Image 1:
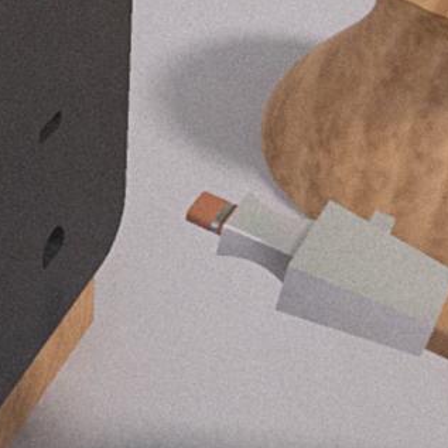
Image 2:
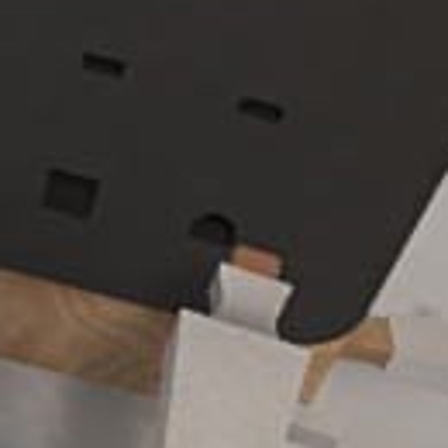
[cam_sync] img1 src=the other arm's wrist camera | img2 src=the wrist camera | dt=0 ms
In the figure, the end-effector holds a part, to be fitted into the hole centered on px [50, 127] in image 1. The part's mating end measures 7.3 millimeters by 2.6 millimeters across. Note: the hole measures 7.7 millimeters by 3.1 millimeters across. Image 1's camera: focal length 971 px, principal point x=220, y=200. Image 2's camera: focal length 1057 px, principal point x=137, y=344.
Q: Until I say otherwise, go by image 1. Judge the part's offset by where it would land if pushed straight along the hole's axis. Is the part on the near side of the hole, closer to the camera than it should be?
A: No
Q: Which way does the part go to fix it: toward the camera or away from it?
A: Toward the camera, 9 mm.
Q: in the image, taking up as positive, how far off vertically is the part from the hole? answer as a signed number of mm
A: -5 mm
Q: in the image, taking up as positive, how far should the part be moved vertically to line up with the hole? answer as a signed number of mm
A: +5 mm
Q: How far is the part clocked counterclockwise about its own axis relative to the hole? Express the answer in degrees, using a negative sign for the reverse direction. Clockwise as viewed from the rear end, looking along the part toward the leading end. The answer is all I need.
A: 0
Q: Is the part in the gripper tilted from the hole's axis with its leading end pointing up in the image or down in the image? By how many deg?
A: Up, 7°
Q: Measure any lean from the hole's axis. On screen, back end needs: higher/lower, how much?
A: Higher, 7°
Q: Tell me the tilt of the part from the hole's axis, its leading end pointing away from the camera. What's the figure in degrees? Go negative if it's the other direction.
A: 1
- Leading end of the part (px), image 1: x=195, y=205
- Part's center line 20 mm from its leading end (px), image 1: x=306, y=255
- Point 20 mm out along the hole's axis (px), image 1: x=166, y=160
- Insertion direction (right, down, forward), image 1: [-0.94, -0.28, 0.22]
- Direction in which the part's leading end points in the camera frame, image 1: [-0.89, -0.39, 0.22]
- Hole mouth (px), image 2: x=260, y=110
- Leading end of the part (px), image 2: x=256, y=257
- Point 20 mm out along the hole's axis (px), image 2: x=256, y=183
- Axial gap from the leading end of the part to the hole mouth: 24 mm
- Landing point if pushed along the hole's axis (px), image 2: x=260, y=165
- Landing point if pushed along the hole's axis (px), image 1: x=61, y=165
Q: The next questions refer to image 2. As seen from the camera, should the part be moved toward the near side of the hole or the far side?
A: near
